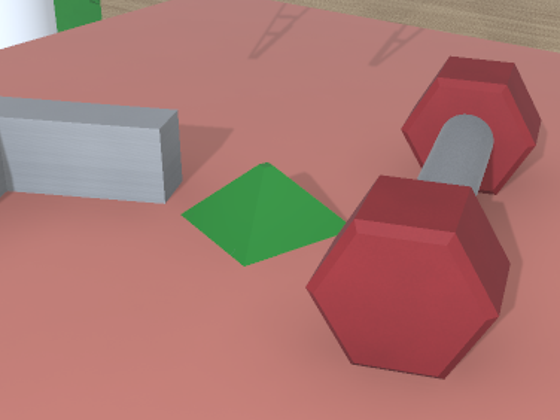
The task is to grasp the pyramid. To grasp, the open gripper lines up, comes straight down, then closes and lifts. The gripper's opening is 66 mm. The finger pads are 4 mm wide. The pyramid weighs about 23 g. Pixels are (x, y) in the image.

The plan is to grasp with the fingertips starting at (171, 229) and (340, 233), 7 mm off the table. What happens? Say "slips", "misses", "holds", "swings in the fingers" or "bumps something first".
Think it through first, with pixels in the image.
Way in: clear.
The fingers overlap it by 7 mm from their tips.
They meet a corner or a slope.
That's too steep for friction to hold.
Answer: slips
